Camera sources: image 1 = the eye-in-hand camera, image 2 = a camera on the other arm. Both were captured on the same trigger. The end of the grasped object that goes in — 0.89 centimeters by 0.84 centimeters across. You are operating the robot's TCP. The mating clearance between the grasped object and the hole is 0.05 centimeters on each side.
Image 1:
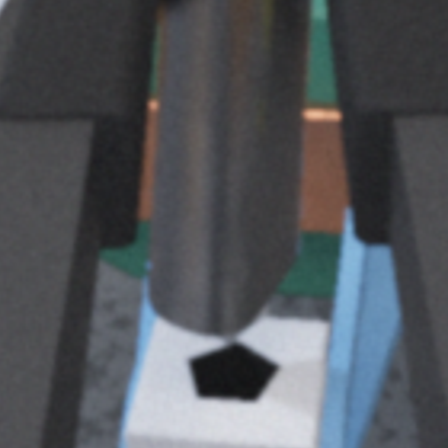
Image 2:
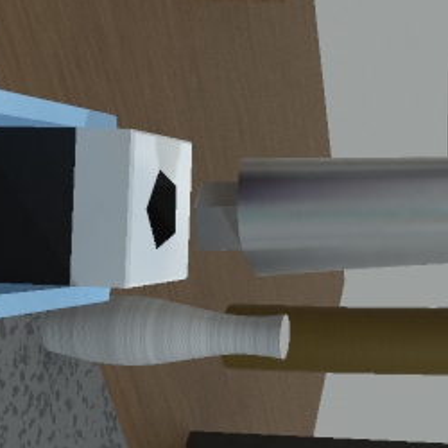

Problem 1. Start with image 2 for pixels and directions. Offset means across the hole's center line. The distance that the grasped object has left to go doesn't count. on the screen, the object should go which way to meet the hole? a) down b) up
b

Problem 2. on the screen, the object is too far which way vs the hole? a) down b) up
a

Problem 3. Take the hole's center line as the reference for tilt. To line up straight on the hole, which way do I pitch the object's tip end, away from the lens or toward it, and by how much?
Away from the lens, 8°

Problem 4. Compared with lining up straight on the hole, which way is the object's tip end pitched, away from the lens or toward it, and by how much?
Toward the lens, 8°

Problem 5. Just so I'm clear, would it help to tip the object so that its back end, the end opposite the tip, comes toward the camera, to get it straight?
Yes

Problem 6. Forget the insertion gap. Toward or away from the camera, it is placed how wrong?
Too much toward the camera

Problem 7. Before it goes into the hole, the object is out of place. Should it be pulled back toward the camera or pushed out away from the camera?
Pushed out

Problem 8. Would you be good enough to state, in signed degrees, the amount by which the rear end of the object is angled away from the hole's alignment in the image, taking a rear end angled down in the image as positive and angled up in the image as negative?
-4°

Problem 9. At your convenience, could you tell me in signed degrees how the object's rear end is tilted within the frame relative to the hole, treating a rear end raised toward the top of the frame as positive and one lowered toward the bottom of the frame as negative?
+4°
